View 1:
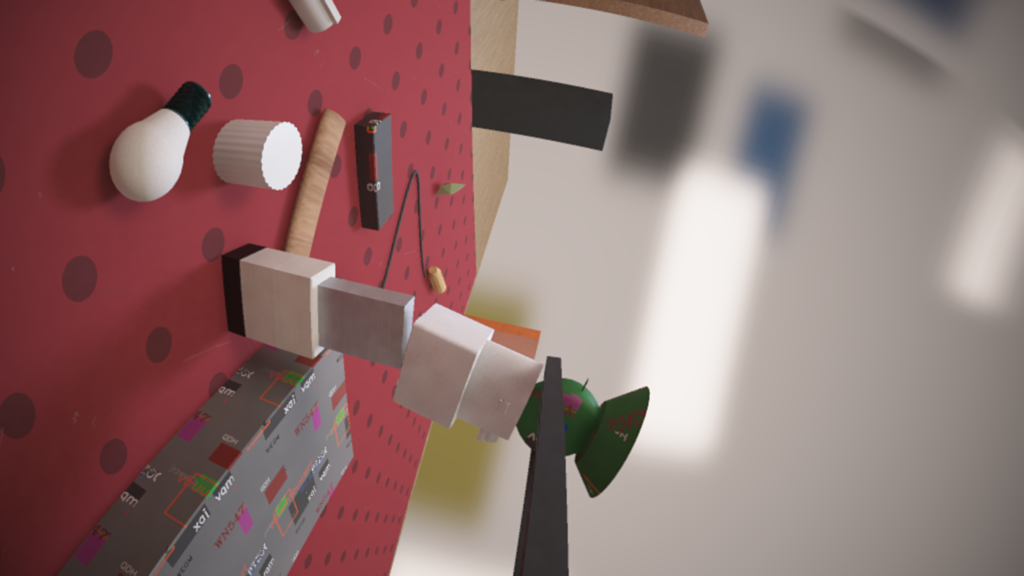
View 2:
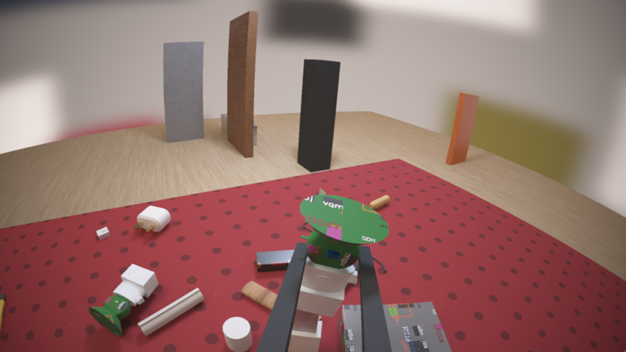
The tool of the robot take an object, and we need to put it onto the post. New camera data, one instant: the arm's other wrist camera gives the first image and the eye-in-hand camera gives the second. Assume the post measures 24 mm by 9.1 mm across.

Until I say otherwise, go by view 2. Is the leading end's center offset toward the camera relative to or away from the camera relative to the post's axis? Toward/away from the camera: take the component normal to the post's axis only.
Toward

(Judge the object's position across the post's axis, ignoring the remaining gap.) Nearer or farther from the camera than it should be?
nearer

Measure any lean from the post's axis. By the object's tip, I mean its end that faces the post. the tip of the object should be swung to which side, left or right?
right

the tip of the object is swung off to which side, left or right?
left

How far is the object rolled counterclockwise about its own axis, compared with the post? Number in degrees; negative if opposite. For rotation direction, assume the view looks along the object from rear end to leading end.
0

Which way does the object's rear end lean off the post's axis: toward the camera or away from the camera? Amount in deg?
7° toward

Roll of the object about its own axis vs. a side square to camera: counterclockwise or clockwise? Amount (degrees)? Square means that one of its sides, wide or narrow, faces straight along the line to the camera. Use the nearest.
12° counterclockwise

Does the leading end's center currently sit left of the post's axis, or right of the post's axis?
Right

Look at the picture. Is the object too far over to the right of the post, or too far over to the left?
right

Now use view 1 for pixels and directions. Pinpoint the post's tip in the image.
[407, 333]

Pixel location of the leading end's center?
[413, 352]

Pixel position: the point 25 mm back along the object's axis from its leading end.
[480, 384]

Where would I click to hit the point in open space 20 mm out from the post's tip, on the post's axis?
[464, 346]

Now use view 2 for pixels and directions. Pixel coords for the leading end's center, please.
[310, 301]

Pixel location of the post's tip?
[303, 300]

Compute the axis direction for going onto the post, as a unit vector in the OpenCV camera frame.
[-0.07, 0.92, 0.40]

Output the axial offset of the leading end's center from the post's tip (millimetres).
4

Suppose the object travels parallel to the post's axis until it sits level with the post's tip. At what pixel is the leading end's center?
[309, 304]

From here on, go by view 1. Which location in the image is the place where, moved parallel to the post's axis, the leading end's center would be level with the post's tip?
[403, 350]
